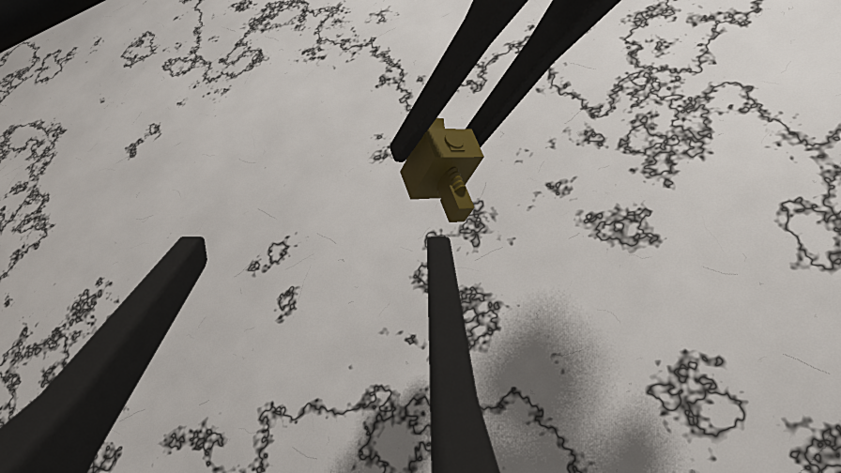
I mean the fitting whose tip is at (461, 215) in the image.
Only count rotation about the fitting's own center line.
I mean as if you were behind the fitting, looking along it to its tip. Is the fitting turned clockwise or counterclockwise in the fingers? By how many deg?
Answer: Clockwise, 9°

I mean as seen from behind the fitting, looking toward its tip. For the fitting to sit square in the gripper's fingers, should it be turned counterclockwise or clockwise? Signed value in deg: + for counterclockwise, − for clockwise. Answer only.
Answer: 9
